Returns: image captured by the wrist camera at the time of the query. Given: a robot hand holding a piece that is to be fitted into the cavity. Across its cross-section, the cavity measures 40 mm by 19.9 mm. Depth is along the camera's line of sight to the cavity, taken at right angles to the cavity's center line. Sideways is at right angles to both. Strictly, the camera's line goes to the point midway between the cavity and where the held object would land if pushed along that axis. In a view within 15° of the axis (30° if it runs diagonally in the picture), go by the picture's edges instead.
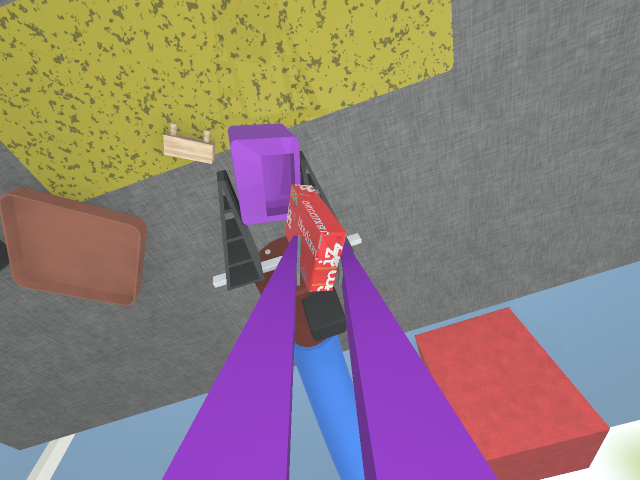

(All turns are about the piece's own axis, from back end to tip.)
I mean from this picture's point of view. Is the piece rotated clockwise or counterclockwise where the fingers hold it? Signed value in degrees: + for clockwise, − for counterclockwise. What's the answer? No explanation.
9
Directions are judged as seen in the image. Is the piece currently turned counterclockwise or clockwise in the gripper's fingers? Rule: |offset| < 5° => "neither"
Clockwise
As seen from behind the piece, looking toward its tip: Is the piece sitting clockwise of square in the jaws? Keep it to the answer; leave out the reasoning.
Yes
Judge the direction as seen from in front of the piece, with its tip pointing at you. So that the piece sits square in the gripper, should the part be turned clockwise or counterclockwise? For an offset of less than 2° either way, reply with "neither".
Clockwise
